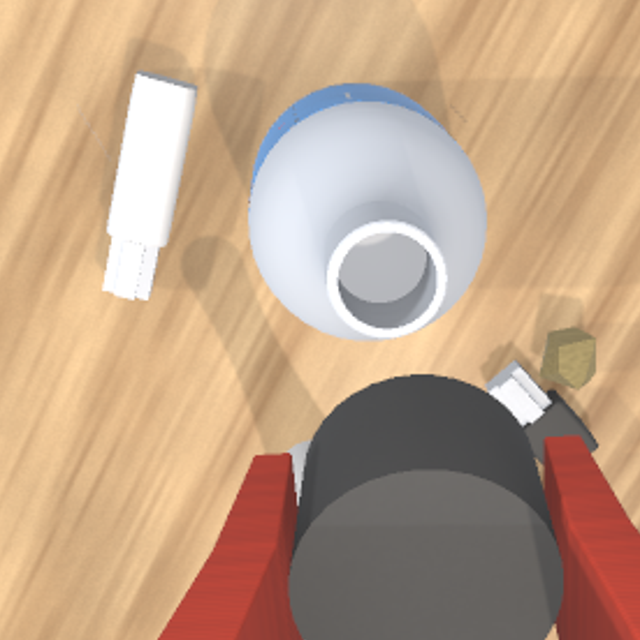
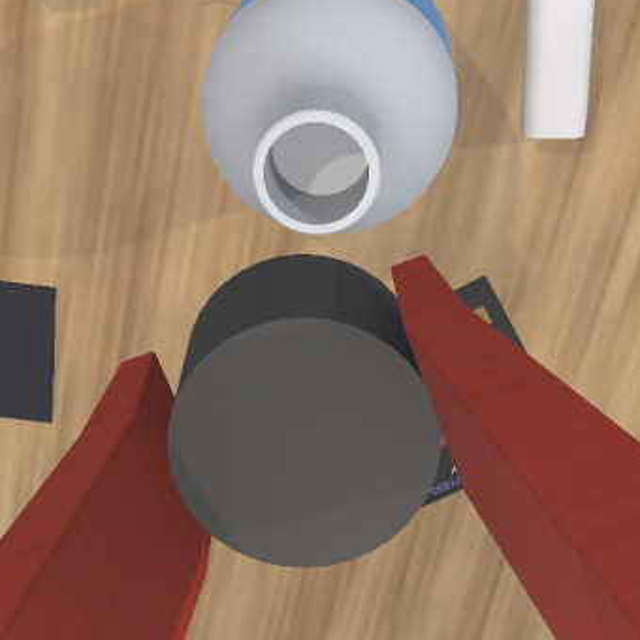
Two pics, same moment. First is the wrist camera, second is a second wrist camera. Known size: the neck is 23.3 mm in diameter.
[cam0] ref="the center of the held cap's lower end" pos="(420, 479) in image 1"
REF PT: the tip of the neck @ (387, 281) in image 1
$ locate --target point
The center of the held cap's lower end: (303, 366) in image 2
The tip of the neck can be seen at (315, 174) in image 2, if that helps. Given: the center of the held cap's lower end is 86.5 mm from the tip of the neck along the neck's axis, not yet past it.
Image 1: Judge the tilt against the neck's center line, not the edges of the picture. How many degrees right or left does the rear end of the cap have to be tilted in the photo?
6° right.

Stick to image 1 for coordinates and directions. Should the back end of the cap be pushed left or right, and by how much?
Right, 6°

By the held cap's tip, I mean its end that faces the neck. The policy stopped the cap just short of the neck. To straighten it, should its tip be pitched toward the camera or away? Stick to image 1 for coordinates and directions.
Its tip should be pitched away from the camera.

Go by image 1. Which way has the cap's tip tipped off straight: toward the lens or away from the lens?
Toward the lens, by 2°.

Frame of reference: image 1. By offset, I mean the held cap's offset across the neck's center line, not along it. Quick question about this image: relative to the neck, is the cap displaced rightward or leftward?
It's displaced leftward.
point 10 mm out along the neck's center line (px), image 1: (392, 295)
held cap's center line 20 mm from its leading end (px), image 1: (426, 570)
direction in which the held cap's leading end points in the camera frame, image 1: [-0.06, -0.44, 0.90]
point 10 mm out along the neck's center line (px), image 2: (312, 191)
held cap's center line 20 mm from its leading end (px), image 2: (303, 433)
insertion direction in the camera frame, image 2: [0.07, -0.43, 0.90]
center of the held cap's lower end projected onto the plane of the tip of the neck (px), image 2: (334, 163)
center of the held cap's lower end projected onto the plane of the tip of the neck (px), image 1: (368, 286)

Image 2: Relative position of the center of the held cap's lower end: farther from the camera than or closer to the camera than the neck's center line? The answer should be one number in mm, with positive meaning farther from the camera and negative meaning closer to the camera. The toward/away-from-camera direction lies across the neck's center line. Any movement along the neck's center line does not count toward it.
-3

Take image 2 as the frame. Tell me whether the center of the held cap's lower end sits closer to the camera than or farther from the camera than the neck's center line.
closer
